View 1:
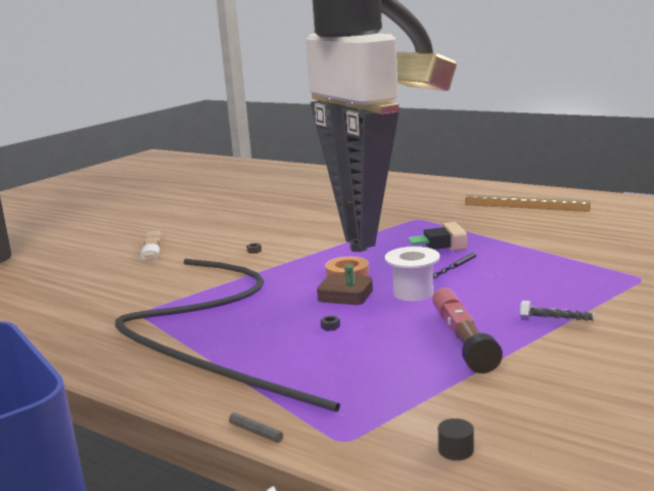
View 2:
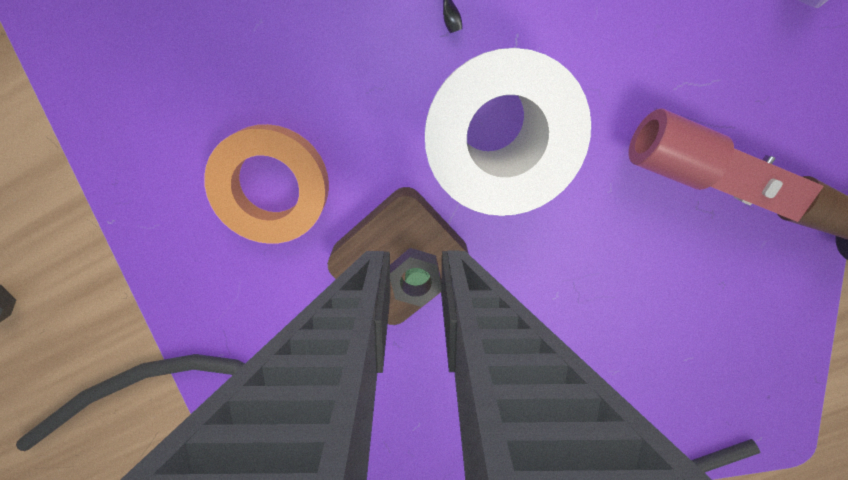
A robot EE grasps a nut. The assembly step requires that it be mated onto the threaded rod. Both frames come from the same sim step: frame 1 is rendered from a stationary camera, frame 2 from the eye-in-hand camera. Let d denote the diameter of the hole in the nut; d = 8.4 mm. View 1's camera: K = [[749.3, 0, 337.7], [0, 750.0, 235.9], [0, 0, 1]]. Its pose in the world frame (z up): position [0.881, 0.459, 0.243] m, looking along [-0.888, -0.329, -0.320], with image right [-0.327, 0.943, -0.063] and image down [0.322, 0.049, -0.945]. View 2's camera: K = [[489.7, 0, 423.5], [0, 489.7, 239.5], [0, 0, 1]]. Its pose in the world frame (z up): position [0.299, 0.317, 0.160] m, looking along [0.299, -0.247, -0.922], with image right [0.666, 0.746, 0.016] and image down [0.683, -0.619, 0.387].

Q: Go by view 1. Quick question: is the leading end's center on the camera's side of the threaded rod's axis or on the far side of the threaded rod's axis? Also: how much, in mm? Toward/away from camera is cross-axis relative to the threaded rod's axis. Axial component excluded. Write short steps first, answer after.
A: View 1: leading end at (358, 249), threaded rod at (348, 265)
View 2: leading end at (415, 271), threaded rod at (417, 283)
Let g be the gap along the axis, d the offset away from view 1's camera, and s the offset to the right in view 1
s ≈ 8.3 mm
In view 1 it looks 12.6 mm out along the axis: 0.93 g + 0.36 d = 12.6
In view 2 it looks -0.5 mm across the axis (right is positive): -0.87 d + 0.49 s = -0.5
Solving: g = 11.5 mm, d = 5.2 mm
So: far side, 5.2 mm
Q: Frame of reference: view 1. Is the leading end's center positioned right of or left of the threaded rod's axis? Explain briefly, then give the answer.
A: Leading end at (358, 249), threaded rod at (348, 265)
Gap along the axis ≈ 11.5 mm
Pushed straight on, it lands at (359, 263)
Its miss has a component of 10.3 px right
Scale that way ≈ 1.24 px/mm
Offset = 10.3 / 1.24 = 8.3 mm
So: right
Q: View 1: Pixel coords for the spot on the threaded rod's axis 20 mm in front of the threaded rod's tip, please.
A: (347, 242)
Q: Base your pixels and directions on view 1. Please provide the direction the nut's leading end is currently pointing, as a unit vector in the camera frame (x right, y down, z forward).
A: [0.03, 0.95, 0.31]
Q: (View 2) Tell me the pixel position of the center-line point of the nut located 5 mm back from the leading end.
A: (415, 279)
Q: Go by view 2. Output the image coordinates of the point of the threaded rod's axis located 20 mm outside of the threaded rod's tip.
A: (418, 318)
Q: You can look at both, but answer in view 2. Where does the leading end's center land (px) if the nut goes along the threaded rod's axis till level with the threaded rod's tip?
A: (415, 254)
